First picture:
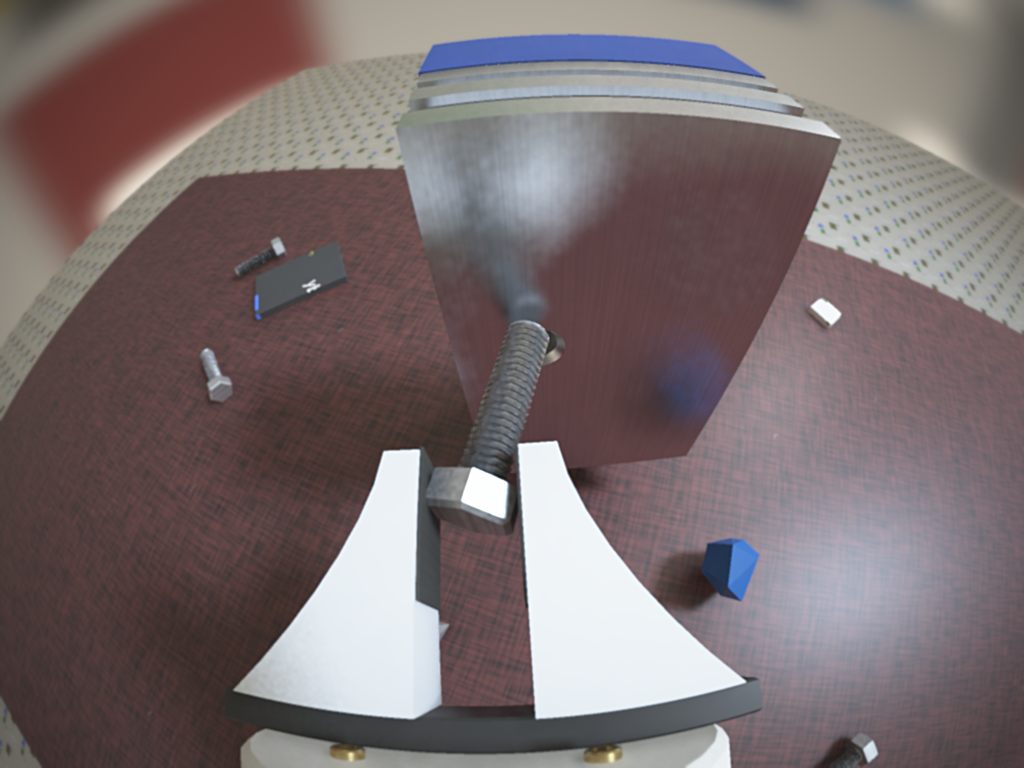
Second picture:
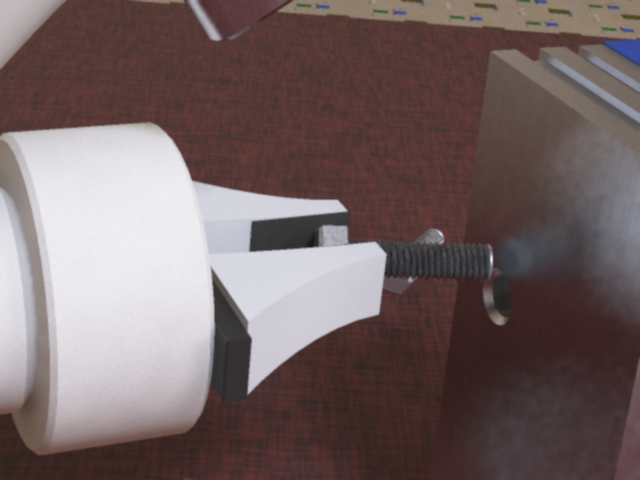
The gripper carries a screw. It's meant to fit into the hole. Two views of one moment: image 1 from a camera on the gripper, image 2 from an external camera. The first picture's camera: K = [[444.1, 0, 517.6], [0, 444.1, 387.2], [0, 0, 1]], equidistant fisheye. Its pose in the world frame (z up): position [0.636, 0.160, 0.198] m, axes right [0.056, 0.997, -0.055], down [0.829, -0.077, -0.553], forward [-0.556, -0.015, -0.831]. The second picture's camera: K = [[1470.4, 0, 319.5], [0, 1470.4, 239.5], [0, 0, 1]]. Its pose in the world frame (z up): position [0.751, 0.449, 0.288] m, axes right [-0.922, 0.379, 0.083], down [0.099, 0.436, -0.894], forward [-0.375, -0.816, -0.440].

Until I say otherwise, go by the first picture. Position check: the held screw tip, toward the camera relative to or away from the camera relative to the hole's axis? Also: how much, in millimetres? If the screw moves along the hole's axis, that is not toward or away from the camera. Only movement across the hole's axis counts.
toward, 9.3 mm
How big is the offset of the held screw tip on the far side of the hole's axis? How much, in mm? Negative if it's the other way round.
-9.3
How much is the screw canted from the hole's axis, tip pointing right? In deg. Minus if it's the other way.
+18
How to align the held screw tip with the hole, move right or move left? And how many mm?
right, 1.3 mm
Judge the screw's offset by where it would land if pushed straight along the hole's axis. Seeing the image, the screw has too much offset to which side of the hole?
The left
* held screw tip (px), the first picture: x=528, y=334
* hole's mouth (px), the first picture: x=535, y=349
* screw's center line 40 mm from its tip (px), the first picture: x=475, y=499
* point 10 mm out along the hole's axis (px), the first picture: x=538, y=382
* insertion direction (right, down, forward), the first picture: [-0.06, -0.83, 0.56]
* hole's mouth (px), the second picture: x=497, y=296
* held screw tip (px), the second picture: x=489, y=263
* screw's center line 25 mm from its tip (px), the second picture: x=392, y=259
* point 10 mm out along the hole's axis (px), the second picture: x=462, y=300
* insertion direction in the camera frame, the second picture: [0.92, -0.10, 0.38]
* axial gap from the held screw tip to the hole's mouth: 3.0 mm
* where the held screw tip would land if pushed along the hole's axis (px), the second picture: x=499, y=261
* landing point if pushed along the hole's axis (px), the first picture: x=527, y=324
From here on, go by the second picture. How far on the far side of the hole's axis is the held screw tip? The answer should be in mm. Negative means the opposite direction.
-3.4
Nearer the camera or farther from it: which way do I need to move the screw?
Farther from it.
